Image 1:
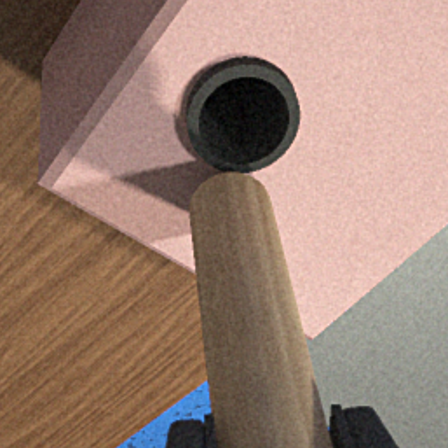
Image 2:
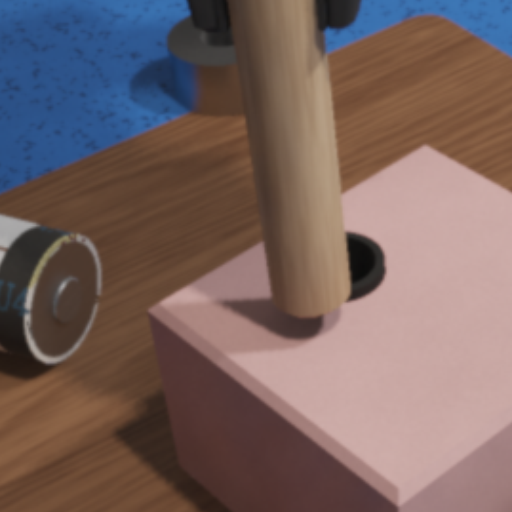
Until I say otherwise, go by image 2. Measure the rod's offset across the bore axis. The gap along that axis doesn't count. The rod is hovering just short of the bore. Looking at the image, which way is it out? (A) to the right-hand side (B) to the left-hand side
B

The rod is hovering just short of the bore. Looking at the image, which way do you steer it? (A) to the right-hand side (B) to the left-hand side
A

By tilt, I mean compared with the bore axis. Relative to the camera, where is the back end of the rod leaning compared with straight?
Away from the camera

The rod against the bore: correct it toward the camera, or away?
away

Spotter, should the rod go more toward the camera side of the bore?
No

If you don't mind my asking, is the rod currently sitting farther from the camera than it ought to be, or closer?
closer
